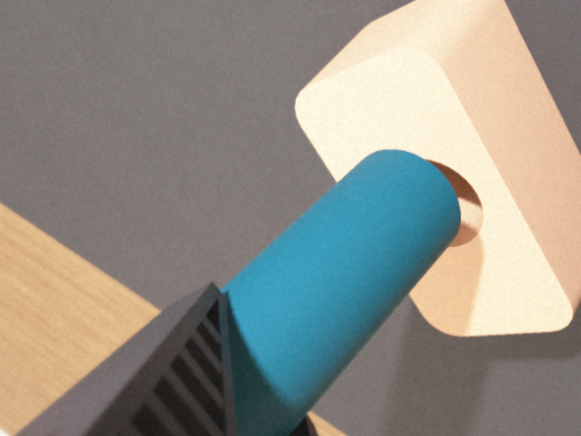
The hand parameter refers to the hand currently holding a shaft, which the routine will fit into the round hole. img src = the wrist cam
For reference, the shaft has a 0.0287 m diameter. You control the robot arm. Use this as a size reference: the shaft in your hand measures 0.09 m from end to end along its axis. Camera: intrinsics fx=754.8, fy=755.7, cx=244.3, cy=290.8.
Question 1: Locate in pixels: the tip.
(404, 203)
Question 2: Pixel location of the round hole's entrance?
(430, 204)
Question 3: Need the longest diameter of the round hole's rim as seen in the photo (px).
110
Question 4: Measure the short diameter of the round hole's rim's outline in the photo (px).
78
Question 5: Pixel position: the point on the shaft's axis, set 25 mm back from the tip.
(347, 262)
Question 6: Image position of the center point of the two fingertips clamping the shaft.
(244, 367)
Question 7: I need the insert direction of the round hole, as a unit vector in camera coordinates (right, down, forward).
[0.55, -0.65, 0.51]
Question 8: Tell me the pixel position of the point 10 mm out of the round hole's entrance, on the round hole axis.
(414, 227)
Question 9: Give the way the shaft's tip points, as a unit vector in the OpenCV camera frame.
[0.61, -0.57, 0.55]
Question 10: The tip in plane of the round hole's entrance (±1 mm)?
No
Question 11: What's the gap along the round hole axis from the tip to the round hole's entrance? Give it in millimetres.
22.7 mm
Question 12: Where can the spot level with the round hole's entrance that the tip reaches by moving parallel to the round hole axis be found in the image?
(444, 149)
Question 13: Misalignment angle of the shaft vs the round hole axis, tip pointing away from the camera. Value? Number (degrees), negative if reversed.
3
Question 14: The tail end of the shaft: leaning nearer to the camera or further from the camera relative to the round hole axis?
Nearer
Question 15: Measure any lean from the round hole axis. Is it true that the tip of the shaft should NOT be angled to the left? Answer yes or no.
no
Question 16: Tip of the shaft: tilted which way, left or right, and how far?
5° to the right
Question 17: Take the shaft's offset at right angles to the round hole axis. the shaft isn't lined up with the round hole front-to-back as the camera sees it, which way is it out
forward, toward the camera
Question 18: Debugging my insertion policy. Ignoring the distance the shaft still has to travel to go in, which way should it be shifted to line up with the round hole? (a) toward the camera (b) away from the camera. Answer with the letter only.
b
